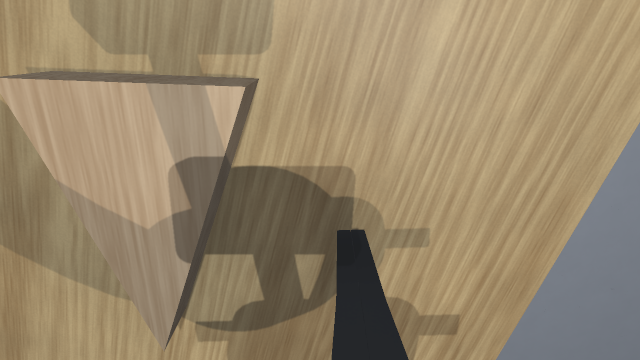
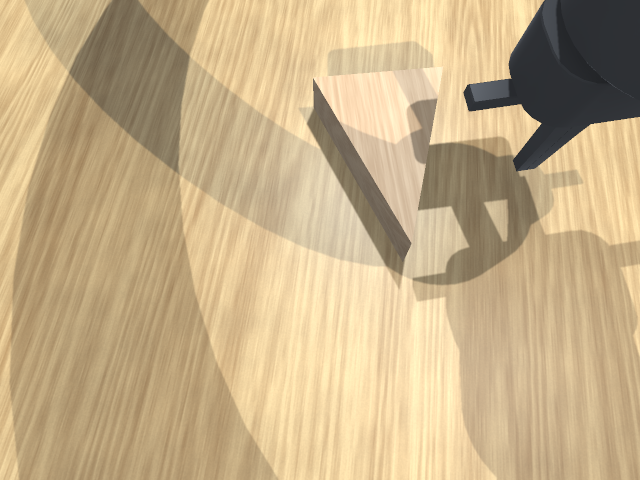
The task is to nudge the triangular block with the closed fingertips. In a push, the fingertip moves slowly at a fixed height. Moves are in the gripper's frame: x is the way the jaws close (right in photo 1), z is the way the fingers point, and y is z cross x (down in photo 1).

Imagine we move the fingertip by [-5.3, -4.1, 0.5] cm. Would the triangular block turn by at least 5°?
Yes.

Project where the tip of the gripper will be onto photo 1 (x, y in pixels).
[194, 135]

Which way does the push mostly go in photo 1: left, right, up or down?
left

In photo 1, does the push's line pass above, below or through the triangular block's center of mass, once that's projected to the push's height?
Above it

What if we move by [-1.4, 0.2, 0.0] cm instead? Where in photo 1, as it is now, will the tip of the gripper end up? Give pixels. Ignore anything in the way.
[314, 240]
